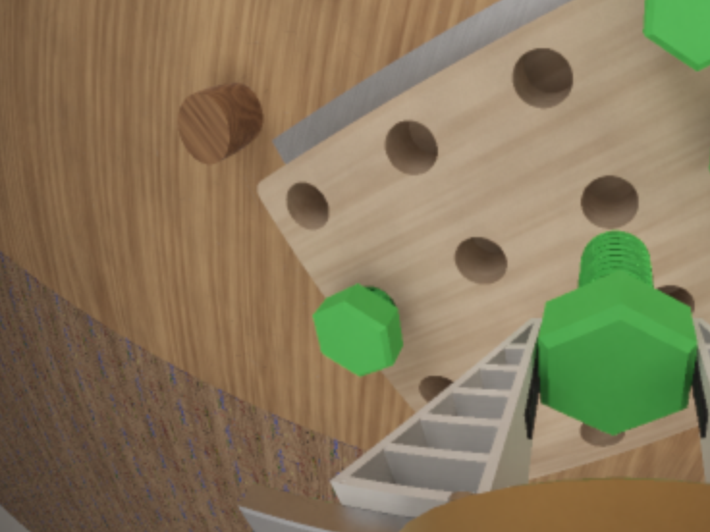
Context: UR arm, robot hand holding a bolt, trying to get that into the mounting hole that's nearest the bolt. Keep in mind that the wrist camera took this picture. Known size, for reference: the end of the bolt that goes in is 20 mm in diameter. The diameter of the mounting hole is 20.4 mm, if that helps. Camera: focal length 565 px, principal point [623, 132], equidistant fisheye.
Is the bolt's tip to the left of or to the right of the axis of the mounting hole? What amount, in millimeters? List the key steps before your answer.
Tip at [615, 260], mounting hole at [609, 202]
Gap along the axis ≈ 42.5 mm
Pushed straight in, it lands at [615, 202]
Its miss has a component of 5.6 px to the right
Scale that way ≈ 2.86 px/mm
Offset = 5.6 / 2.86 = 2.0 mm
So: 2.0 mm right
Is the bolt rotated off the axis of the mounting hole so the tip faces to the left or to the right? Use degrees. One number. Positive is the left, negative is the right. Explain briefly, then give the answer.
Tip at [615, 260]
50 mm back along its center line: [616, 375]
If it were straight, that would be at [616, 375]
The difference has a component of 0.0 px to the left
At about 4.93 px/mm, that's 0.0 / 4.93 = 0.0 mm
Its back end leans asin(0.0 / 50) = 0° that way
So: 0
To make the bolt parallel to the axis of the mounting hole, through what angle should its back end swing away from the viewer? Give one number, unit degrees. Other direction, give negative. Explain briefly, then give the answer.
Tip at [615, 260]
50 mm back along its center line: [616, 375]
If it were straight, that would be at [616, 375]
The difference has a component of 0.0 px toward the viewer
At about 3.65 px/mm, that's 0.0 / 3.65 = 0.0 mm
Its back end leans asin(0.0 / 50) = 0° that way
So: 0
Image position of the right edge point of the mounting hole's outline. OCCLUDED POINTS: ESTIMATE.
[639, 203]
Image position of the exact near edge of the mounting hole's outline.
[610, 175]
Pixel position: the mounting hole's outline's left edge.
[580, 202]
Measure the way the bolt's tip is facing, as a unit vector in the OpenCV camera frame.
[-0.01, -0.27, 0.96]
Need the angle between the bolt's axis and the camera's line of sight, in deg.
28
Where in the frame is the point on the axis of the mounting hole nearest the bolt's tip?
[608, 260]
